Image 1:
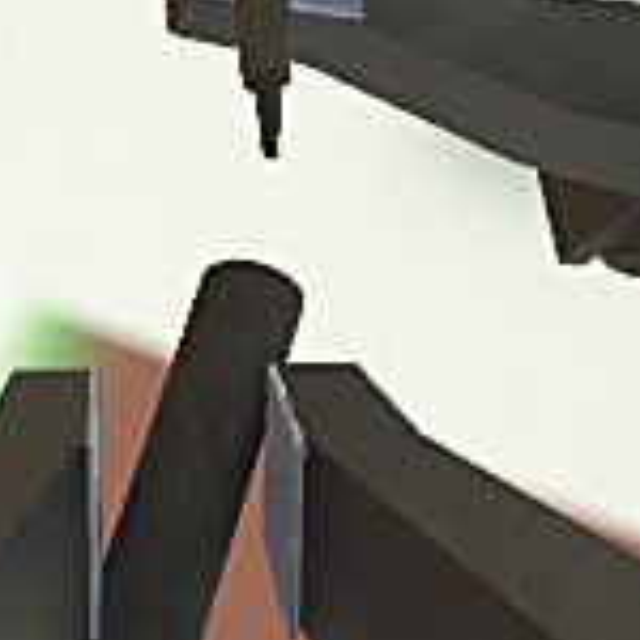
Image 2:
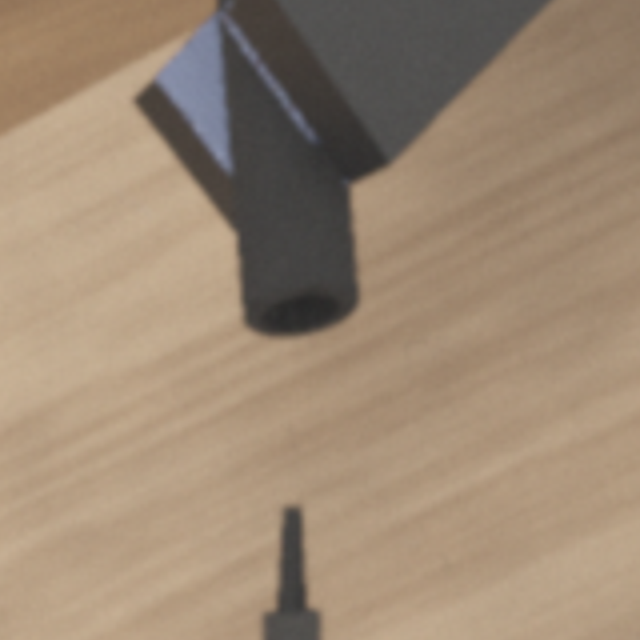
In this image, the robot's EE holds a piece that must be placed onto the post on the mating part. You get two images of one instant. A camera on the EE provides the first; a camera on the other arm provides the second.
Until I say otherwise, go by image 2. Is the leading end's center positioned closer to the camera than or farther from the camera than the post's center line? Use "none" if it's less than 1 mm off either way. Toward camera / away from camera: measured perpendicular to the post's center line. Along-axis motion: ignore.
Farther
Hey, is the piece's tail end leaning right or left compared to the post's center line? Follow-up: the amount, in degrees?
Left, 5°
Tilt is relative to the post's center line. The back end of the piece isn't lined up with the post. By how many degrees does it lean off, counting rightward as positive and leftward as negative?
-5°
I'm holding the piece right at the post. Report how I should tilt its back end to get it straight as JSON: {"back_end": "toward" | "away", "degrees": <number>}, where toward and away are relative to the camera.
{"back_end": "toward", "degrees": 18}
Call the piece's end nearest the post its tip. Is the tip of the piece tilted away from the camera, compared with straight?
No
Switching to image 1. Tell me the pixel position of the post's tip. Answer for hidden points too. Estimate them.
(271, 155)
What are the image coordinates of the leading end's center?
(253, 288)
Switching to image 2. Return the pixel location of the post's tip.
(292, 505)
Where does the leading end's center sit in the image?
(300, 313)
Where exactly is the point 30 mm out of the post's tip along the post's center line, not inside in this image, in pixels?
(293, 153)
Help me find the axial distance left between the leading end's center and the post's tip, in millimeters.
17 mm
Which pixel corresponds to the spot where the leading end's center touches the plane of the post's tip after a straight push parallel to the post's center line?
(300, 504)
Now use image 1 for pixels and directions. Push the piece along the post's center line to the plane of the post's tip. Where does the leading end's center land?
(245, 145)
